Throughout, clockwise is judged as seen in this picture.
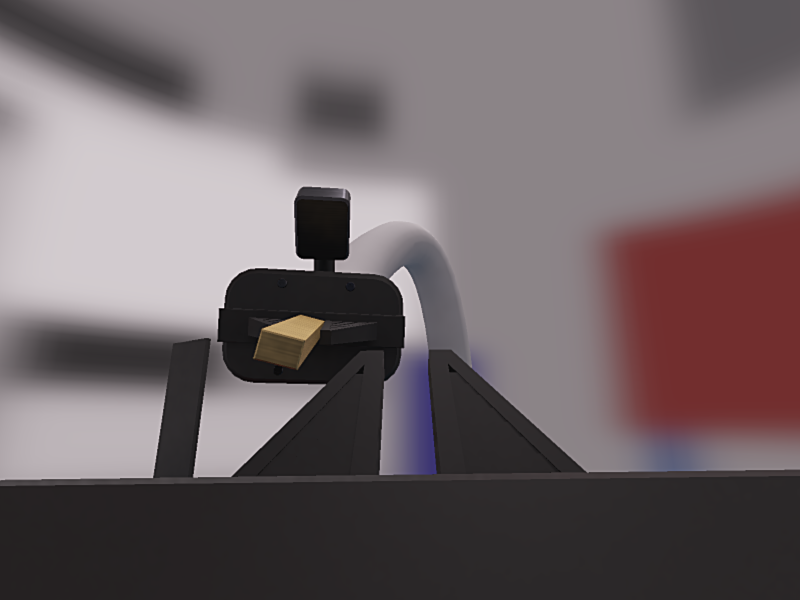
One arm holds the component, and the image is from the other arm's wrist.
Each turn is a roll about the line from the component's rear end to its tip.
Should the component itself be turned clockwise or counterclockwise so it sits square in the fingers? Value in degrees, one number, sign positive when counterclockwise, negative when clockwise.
13
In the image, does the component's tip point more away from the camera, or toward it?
toward
